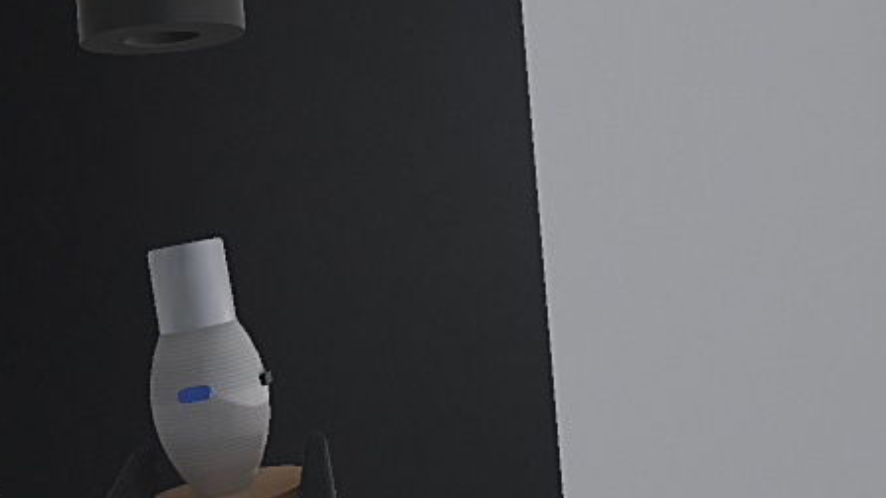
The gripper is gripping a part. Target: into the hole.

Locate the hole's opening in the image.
[163, 39]

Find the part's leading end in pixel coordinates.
[184, 244]

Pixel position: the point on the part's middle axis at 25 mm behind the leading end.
[217, 440]

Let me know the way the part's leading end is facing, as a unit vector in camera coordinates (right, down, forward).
[-0.19, -0.96, 0.19]

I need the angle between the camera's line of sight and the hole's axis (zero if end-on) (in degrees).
80°

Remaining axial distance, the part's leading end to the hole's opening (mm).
28.0 mm

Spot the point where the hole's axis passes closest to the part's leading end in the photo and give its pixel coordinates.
[180, 245]

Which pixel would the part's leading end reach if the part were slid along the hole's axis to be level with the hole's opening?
[167, 36]

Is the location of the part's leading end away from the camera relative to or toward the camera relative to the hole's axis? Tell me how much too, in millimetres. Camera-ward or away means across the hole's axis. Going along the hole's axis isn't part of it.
Toward, 1.4 mm

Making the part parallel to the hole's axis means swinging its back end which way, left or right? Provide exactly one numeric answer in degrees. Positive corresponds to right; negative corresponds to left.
-5

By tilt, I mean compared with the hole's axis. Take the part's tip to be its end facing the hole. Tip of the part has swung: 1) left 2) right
1
